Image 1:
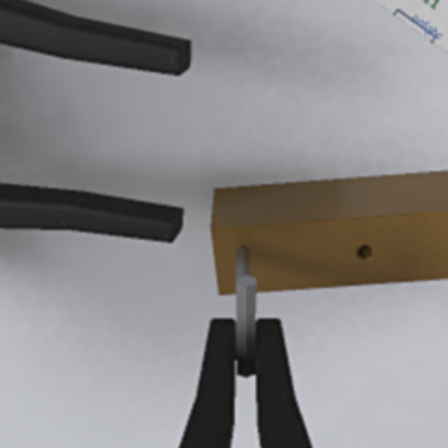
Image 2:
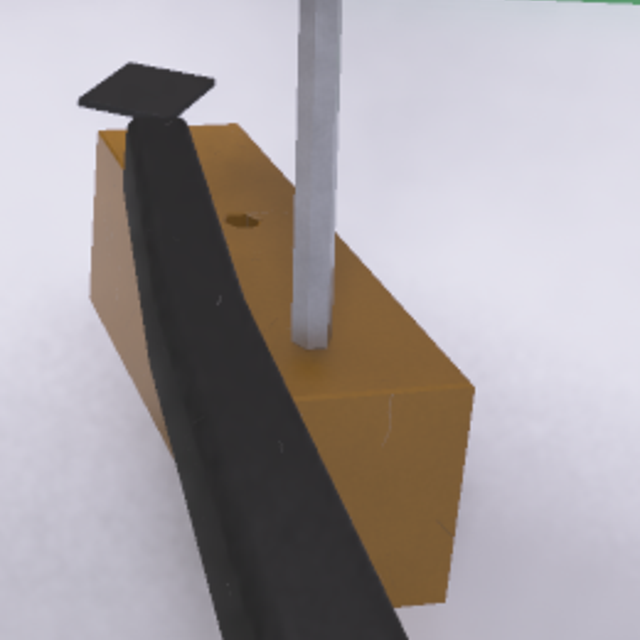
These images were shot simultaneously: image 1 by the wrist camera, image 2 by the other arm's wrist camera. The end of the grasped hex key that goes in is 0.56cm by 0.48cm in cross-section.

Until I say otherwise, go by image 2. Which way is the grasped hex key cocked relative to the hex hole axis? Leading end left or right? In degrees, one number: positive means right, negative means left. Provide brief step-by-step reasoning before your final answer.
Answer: Leading end at (311, 342)
30 mm back along its center line: (317, 134)
If it were straight, that would be at (332, 135)
The difference has a component of 15.0 px left
At about 8.0 px/mm, that's 15.0 / 8.0 = 1.9 mm
Its tail end leans asin(1.9 / 30) = 4° that way, so its leading end points right
Final answer: 4
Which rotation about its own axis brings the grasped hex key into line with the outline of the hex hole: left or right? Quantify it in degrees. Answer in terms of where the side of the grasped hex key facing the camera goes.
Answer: 5 deg right
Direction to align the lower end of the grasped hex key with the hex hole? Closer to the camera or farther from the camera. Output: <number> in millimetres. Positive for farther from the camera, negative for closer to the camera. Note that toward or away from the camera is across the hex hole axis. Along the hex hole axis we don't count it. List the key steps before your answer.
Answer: Image 2: leading end at (311, 342), hex hole at (242, 219)
Image 1: leading end at (242, 251), hex hole at (365, 252)
Let g be the gap along the axis, d the offset away from image 2's camera, and s the offset to the right in image 2
s ≈ 11.5 mm
In image 2 it looks -15.4 mm out along the axis: 0.91 g + 0.42 d - 0.01 s = -15.4
In image 1 it looks -39.1 mm across the axis (right is positive): 0.79 d - 0.61 s = -39.1
Solving: g = 1.9 mm, d = -40.6 mm
Final answer: 40.6
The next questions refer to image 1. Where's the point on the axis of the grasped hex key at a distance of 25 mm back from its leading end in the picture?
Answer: (243, 285)
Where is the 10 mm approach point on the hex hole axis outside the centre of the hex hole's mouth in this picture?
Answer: (369, 267)
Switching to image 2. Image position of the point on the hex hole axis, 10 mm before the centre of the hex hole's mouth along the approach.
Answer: (246, 161)
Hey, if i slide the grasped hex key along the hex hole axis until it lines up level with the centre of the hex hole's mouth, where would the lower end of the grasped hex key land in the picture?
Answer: (310, 354)
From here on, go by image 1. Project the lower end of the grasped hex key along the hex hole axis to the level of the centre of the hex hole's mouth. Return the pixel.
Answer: (242, 248)
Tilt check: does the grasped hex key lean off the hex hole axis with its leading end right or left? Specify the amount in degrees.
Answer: 1 deg left
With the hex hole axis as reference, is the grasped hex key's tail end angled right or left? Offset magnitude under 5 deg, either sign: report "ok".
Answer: ok
